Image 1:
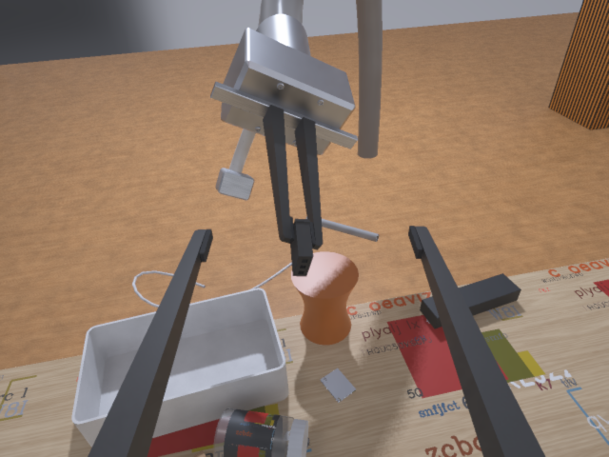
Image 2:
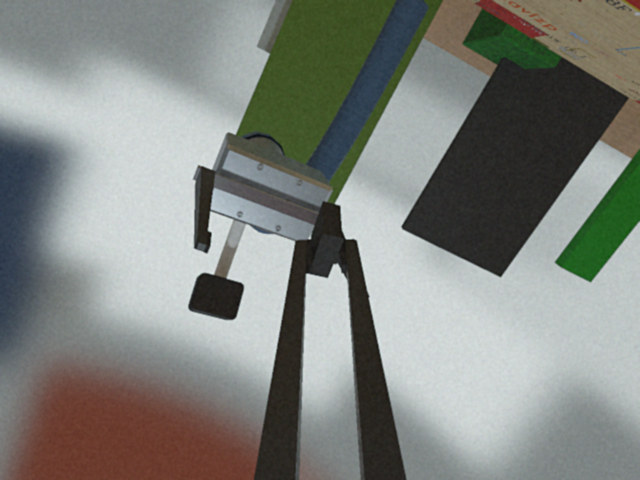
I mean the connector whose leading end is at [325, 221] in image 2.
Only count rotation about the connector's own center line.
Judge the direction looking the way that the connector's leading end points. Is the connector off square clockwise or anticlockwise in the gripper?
Clockwise
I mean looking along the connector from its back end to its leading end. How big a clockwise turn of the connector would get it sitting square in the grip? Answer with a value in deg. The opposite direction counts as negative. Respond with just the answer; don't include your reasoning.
-17
